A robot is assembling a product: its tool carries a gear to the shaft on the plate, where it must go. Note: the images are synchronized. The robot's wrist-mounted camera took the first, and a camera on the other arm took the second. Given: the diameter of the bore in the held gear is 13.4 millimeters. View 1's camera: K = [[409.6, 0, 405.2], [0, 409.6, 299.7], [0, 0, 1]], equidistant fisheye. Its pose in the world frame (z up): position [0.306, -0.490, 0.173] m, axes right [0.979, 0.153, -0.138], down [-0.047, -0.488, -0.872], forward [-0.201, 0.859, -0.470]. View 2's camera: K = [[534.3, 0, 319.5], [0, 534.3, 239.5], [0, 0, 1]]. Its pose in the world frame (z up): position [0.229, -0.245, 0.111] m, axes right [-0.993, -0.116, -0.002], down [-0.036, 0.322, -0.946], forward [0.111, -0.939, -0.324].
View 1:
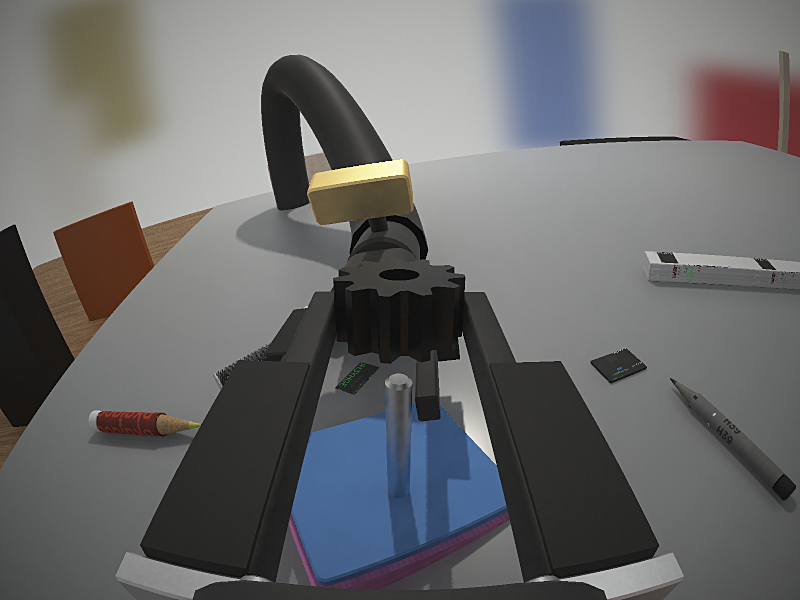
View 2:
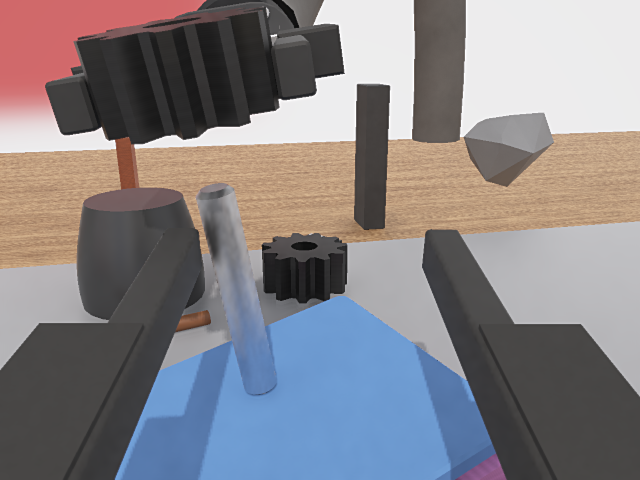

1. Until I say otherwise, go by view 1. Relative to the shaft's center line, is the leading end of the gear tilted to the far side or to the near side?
Near side
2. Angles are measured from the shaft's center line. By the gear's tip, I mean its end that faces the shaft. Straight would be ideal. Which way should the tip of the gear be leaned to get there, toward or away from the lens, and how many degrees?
Away from the lens, 3.9°
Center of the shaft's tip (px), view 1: x=398, y=379
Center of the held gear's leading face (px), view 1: x=399, y=333
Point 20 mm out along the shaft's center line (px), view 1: x=398, y=331
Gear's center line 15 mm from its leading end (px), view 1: x=399, y=292
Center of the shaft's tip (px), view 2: x=213, y=187
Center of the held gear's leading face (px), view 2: x=195, y=115
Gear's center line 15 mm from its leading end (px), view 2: x=179, y=51
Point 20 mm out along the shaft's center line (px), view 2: x=195, y=110
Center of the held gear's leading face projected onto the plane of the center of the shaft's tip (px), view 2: x=212, y=188
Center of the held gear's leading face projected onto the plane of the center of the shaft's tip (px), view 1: x=399, y=378
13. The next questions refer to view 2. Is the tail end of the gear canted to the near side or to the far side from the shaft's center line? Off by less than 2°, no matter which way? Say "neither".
Near side
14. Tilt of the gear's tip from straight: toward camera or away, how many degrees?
Away, 3.8°
